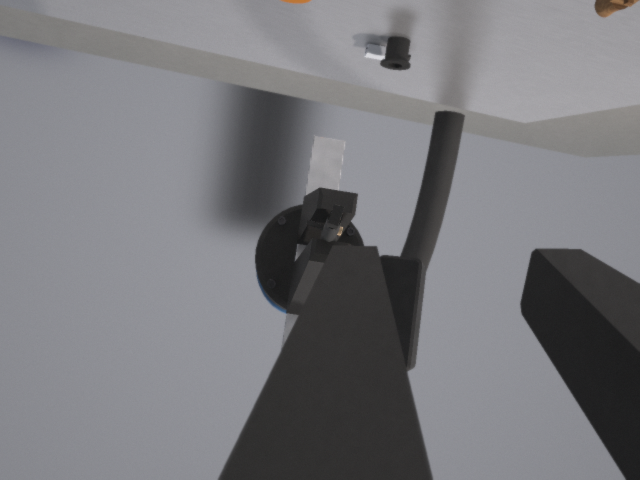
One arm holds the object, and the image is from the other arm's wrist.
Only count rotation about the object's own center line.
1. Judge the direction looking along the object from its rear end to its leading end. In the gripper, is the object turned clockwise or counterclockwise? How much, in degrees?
10° counterclockwise
